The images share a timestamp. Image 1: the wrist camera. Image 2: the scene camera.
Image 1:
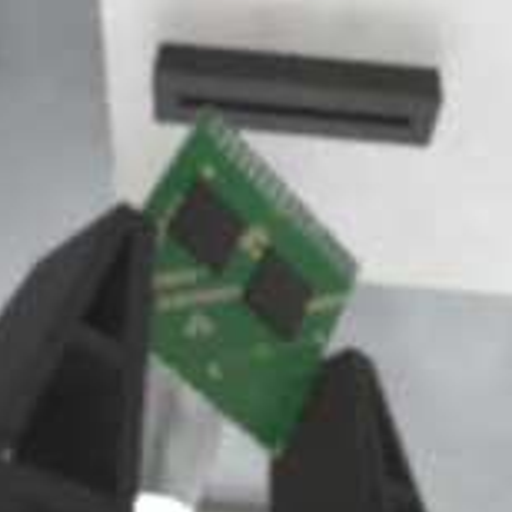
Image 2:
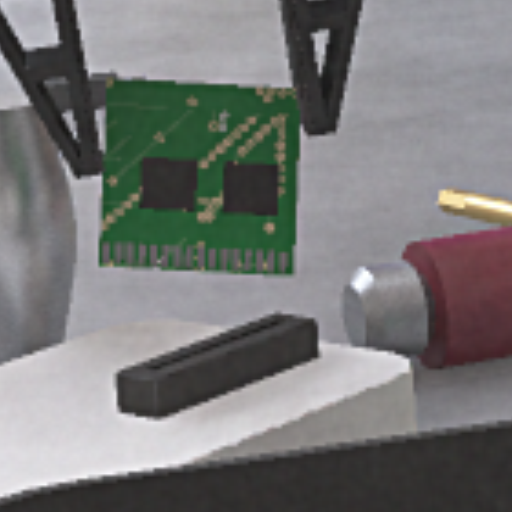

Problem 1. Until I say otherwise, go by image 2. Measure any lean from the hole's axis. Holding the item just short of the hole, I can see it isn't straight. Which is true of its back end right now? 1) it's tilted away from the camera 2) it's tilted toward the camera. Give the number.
1
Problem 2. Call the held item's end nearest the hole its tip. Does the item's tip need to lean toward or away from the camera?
It needs to lean away from the camera.
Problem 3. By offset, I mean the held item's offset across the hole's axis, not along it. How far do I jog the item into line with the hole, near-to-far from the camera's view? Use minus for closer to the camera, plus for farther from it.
-2.8 mm
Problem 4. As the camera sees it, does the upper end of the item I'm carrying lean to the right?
Yes
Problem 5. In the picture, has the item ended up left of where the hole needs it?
Yes
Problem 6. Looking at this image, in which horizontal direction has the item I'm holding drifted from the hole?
To the left.
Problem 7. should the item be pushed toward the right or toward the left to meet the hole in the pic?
toward the right
